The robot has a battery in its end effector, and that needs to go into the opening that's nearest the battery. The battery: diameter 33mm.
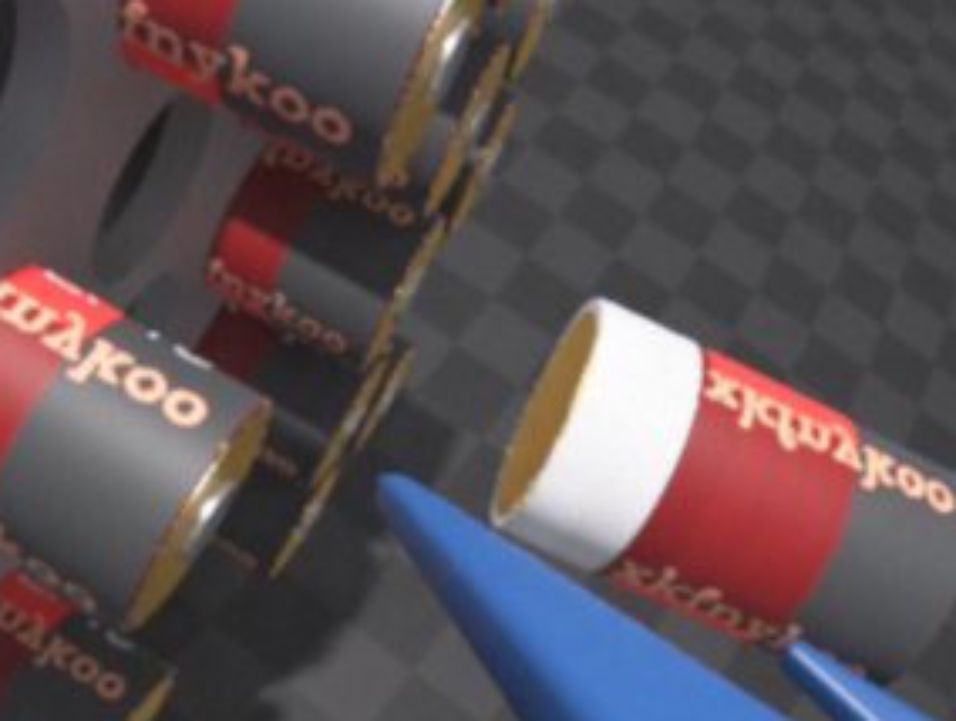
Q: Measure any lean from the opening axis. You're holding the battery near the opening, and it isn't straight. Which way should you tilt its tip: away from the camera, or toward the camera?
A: away
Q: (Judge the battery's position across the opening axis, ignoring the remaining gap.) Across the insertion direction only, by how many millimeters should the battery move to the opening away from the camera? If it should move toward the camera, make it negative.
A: +4.9 mm
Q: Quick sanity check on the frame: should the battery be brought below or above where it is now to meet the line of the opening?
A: Above
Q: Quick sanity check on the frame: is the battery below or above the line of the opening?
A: Below
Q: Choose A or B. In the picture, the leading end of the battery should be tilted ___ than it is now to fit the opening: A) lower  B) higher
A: B
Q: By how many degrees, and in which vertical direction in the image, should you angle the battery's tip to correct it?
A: 4° up
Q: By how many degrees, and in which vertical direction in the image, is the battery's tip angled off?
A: 4° down
